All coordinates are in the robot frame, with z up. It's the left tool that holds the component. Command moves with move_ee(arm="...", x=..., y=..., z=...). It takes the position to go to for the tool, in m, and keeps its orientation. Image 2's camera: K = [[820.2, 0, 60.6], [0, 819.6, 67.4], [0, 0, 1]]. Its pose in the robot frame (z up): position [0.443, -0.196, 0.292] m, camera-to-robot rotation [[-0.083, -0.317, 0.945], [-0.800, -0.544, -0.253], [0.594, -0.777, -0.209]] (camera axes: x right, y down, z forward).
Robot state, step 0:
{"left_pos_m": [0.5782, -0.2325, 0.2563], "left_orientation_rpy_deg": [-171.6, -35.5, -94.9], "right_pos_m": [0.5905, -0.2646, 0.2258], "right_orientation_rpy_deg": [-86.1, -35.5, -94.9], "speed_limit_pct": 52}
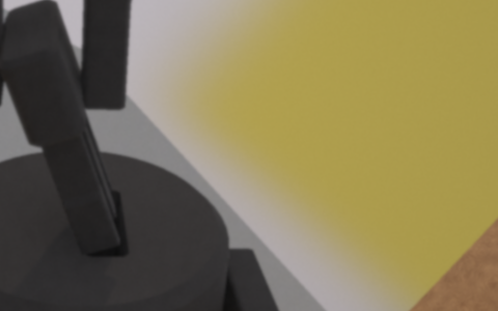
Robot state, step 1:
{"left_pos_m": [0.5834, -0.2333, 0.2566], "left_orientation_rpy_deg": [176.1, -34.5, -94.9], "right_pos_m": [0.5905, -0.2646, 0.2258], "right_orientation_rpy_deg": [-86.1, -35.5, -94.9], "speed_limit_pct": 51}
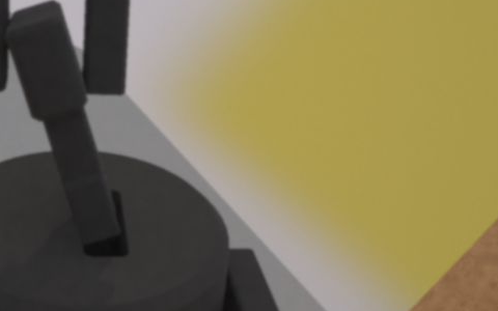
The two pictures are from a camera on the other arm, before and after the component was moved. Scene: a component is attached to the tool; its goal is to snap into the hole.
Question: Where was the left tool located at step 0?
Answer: [0.5782, -0.2325, 0.2563]
